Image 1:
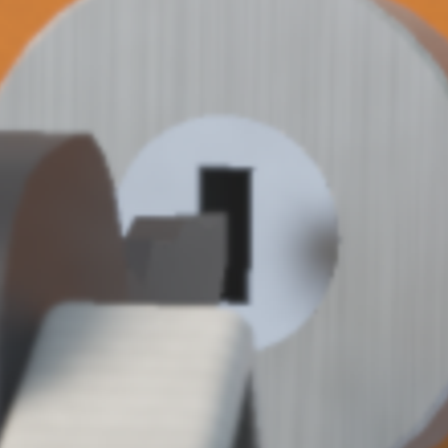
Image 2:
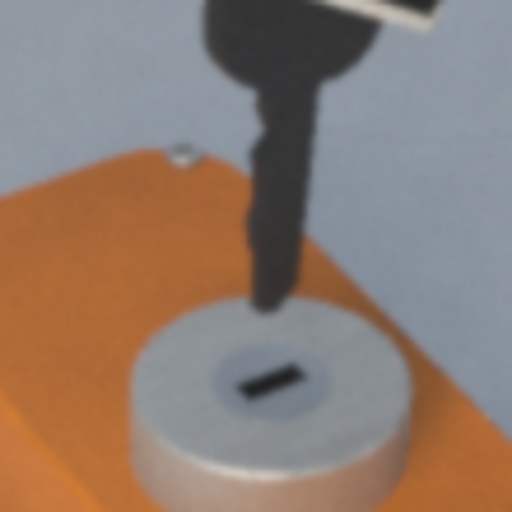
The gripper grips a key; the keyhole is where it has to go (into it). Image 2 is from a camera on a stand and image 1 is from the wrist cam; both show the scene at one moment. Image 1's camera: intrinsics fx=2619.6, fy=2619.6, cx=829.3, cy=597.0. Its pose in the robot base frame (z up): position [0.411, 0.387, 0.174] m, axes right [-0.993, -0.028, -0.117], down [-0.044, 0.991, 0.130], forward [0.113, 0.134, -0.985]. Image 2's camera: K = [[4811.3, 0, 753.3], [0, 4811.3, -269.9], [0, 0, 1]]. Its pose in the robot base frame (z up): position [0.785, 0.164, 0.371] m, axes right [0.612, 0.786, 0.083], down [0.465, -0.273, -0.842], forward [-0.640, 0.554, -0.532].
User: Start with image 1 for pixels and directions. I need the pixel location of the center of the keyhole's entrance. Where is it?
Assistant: (224, 235)

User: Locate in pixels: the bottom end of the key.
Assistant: (202, 233)

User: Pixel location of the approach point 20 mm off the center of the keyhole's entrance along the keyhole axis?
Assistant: (75, 232)

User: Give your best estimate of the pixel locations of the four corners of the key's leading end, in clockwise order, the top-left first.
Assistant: (178, 213), (225, 214), (226, 253), (179, 252)

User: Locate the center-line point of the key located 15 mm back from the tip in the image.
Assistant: (142, 297)

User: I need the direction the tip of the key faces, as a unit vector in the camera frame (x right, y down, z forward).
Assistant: [-0.05, -0.32, 0.95]

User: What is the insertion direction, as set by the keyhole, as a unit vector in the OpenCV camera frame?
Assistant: [0.12, -0.13, 0.98]

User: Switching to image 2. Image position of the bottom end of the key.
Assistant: (263, 309)

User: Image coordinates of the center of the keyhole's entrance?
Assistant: (271, 382)

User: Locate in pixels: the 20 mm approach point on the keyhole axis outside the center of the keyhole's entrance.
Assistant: (277, 234)

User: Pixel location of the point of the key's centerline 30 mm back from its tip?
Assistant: (292, 45)

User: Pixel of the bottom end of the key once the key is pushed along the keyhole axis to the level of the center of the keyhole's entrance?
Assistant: (261, 372)

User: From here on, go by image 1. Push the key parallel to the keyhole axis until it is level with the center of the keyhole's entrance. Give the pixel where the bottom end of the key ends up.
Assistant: (259, 234)

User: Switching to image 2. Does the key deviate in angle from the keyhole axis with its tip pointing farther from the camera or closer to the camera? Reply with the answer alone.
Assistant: Closer

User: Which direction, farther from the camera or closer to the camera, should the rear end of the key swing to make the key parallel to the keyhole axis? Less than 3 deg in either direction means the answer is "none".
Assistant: Closer

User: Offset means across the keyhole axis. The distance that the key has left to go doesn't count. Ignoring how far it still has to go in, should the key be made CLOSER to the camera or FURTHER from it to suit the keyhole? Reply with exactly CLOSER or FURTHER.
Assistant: CLOSER
